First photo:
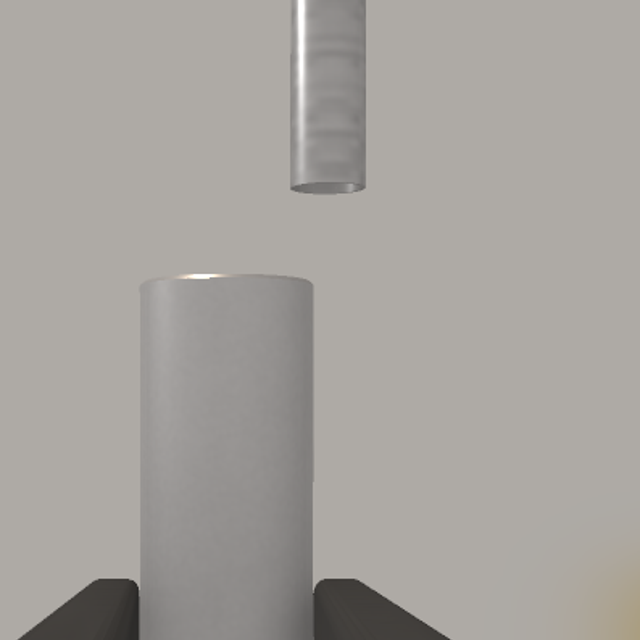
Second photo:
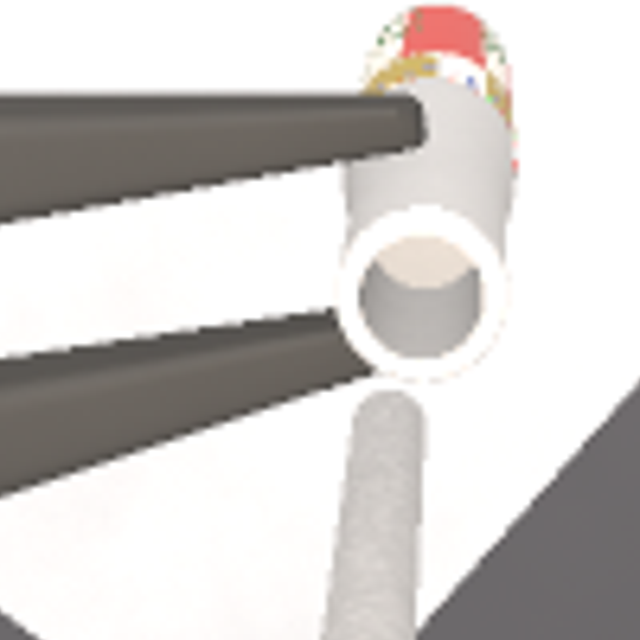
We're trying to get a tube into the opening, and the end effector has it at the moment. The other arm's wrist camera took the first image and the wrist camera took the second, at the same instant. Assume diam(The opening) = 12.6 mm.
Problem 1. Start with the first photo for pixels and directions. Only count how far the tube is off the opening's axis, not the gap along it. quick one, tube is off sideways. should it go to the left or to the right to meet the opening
to the left

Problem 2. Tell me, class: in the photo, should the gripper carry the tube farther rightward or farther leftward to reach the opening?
It should carry it farther leftward.

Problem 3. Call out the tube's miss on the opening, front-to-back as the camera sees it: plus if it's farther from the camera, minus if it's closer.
-4 mm
